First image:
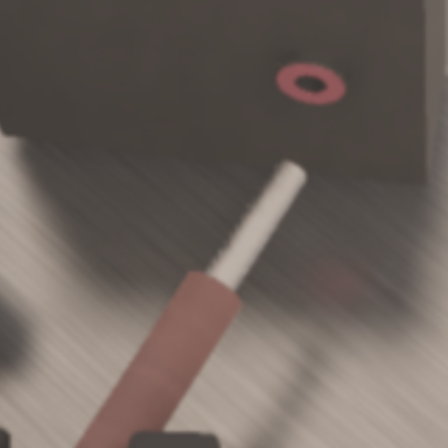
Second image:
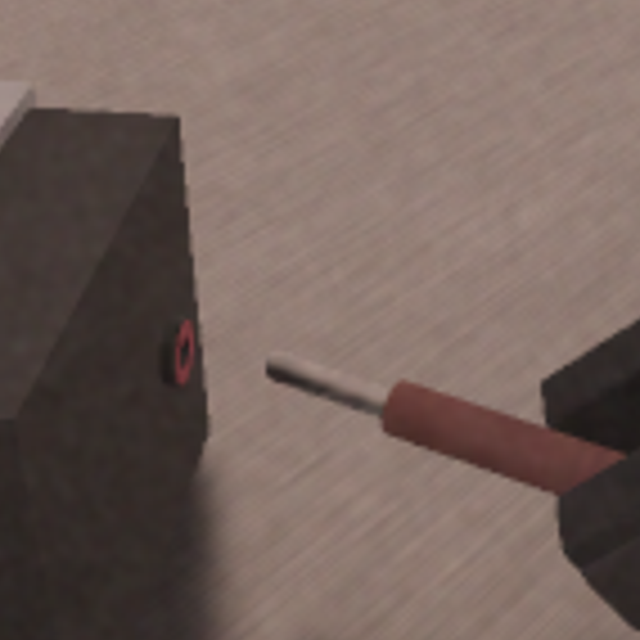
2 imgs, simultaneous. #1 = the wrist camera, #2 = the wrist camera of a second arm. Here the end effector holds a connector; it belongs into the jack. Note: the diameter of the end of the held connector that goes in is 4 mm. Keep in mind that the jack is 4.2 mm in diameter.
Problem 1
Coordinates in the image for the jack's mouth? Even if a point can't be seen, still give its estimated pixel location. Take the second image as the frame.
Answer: (184,352)
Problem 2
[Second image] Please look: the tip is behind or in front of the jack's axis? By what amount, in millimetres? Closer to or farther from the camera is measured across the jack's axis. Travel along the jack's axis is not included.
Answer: 0.4 mm behind
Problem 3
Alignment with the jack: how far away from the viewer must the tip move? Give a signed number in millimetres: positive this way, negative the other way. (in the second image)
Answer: -0.4
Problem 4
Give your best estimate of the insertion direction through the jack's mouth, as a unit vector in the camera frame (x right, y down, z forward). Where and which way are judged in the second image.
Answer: [-0.98, -0.07, 0.20]
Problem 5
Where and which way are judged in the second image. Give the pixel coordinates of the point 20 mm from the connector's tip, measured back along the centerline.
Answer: (409,411)
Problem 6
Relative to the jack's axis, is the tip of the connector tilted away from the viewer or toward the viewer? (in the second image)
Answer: Away
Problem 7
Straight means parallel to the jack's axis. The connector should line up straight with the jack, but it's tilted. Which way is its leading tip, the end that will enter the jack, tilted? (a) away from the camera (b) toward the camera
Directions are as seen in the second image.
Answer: a
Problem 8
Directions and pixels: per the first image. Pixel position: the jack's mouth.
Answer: (310,84)
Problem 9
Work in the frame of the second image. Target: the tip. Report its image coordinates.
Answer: (271,363)
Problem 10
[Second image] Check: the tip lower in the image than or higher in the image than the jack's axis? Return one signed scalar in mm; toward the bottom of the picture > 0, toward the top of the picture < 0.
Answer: 0.5
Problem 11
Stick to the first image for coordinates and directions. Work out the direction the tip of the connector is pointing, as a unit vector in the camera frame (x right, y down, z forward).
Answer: [0.47, -0.73, 0.50]
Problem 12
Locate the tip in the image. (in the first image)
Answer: (293,167)
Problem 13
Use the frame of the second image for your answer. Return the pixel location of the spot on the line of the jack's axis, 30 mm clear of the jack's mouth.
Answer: (412,373)
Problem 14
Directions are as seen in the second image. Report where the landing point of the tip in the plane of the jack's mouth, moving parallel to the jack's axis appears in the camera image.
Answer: (184,356)
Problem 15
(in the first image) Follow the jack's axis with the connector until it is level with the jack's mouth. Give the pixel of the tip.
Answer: (311,86)
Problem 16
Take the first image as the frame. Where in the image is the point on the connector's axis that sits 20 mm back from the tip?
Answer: (205,304)
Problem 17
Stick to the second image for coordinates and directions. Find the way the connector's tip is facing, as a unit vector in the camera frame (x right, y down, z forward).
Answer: [-0.85, -0.26, 0.45]
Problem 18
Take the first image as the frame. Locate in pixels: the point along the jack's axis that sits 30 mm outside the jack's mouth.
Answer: (263,304)
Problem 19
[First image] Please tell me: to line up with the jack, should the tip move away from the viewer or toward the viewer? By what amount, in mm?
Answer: 0.6 mm toward
